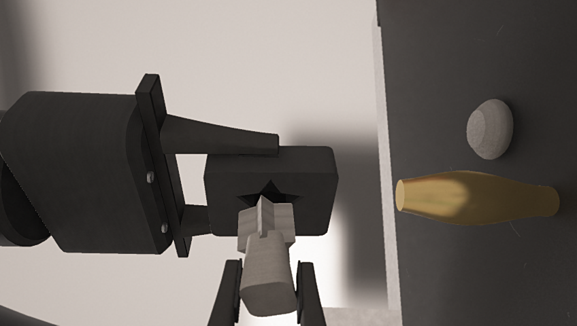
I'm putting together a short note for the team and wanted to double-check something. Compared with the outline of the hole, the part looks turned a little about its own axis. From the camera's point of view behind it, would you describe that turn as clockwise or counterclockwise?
Counterclockwise
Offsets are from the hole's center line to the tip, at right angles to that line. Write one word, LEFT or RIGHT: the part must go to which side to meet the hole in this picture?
RIGHT
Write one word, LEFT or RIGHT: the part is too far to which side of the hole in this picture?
LEFT
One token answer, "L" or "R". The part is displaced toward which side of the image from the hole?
L
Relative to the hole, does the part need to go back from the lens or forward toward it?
Back from the lens, 13 mm.
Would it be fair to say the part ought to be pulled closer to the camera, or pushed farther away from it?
pushed
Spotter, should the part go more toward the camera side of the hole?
No
